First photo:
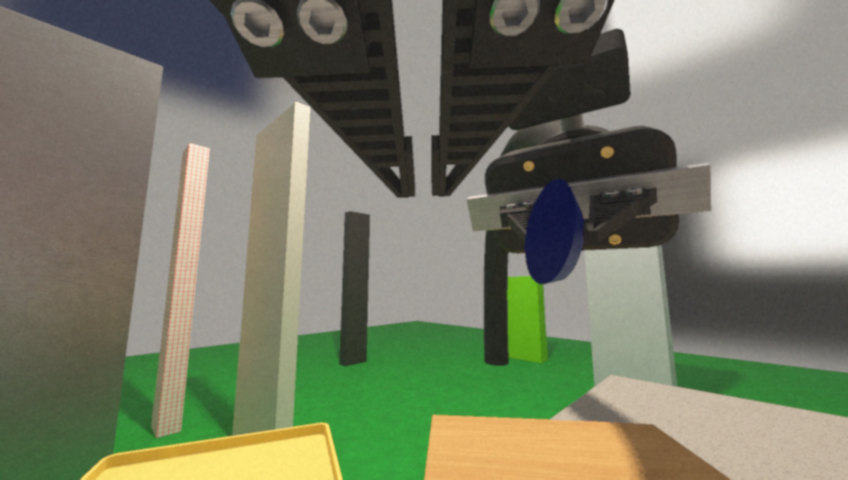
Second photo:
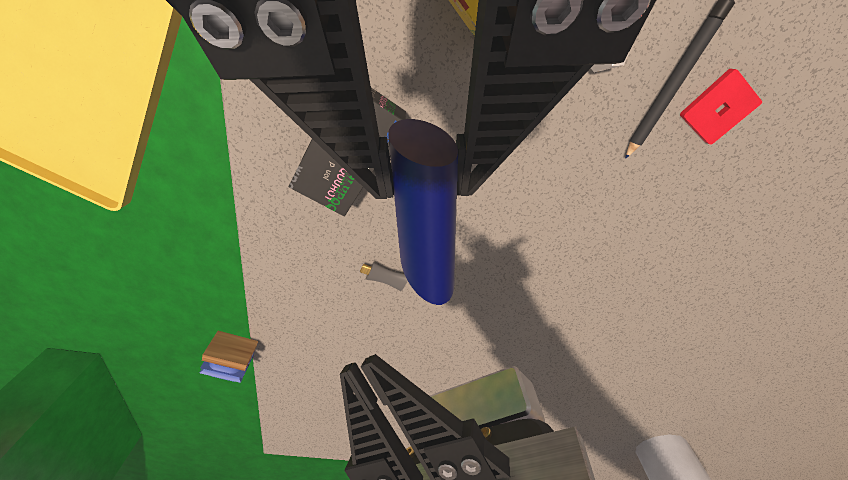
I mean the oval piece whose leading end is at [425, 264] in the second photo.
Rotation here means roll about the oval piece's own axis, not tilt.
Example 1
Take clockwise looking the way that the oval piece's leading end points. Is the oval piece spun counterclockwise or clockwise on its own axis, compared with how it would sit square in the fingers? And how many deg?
Counterclockwise, 14 deg
